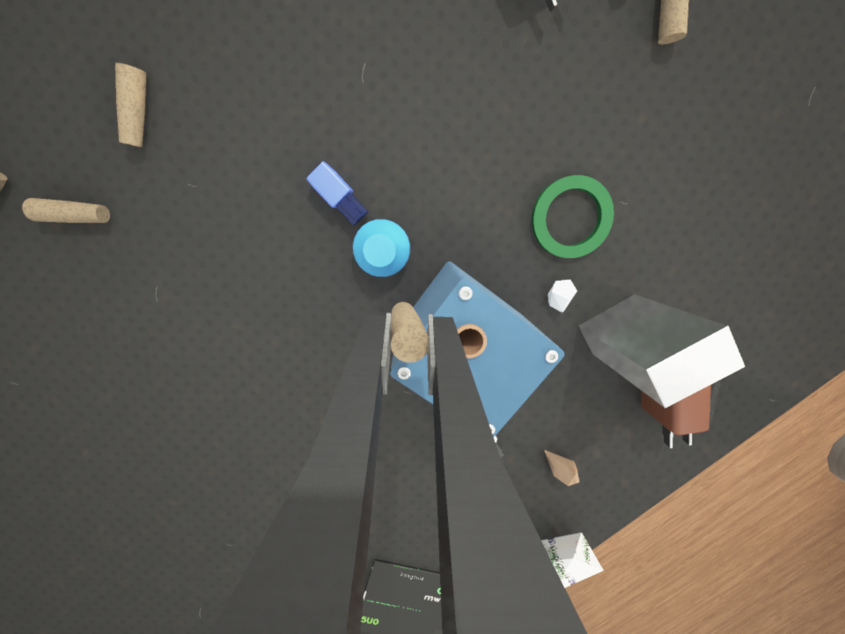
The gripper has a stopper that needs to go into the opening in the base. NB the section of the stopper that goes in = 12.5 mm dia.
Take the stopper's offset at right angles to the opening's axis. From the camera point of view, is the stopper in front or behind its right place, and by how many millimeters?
In front, 23 mm

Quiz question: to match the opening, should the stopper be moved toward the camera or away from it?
Away from it

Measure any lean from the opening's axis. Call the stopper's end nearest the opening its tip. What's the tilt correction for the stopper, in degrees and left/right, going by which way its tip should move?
5° right

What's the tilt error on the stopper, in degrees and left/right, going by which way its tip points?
5° left

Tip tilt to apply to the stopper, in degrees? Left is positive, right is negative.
-5°

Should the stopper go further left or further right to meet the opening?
right

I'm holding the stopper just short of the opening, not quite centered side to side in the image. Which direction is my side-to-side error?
Leftward.

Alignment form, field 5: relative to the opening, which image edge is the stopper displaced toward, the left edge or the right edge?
Left edge

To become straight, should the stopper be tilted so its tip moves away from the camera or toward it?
It should be tilted so its tip moves away from the camera.

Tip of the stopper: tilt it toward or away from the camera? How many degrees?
Away, 2°
